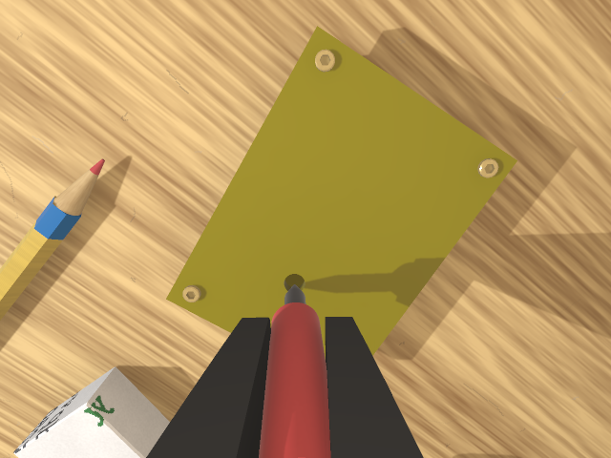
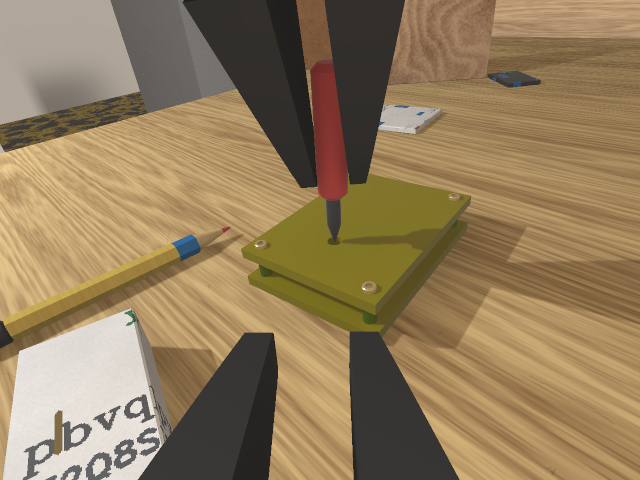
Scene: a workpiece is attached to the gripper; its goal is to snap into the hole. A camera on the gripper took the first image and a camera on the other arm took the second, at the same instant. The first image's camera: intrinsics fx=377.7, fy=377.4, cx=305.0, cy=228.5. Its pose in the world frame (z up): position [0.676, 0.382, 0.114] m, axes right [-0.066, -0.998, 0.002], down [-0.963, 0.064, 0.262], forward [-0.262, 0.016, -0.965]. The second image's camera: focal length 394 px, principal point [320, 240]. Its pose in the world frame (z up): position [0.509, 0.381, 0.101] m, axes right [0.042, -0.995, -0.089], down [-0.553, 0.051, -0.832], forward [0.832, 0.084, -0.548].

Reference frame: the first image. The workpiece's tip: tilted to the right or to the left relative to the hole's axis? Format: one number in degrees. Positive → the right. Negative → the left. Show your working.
Tip at [294, 285]
50 mm back along its center line: [298, 422]
If it were straight, that would be at [285, 423]
The difference has a component of 12.3 px to the right
At about 6.74 px/mm, that's 12.3 / 6.74 = 1.8 mm
Its rear end leans asin(1.8 / 50) = 2° that way, so its tip points to the left
Answer: -2
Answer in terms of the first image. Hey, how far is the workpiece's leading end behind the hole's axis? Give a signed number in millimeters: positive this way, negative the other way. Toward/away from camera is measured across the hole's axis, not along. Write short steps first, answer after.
The first image: tip at [294, 285], hole at [294, 283]
The second image: tip at [334, 241], hole at [334, 240]
Let g be the gap along the axis, d the offset away from the first image's camera, and s the offset to the right in the first image
s ≈ 0.1 mm
In the first image it looks 0.6 mm out along the axis: 0.4 g + 0.92 d = 0.6
In the second image it looks -0.2 mm out along the axis: 0.83 g - 0.54 d - 0.1 s = -0.2
Solving: g = 0.2 mm, d = 0.6 mm
Answer: 0.6
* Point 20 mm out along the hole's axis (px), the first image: [292, 319]
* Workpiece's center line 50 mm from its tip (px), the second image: [329, 107]
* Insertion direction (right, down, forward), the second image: [0.09, 0.83, 0.55]
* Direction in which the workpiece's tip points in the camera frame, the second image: [0.05, 0.83, 0.55]
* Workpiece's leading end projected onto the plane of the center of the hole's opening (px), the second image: [334, 241]
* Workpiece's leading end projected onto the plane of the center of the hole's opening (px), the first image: [294, 285]
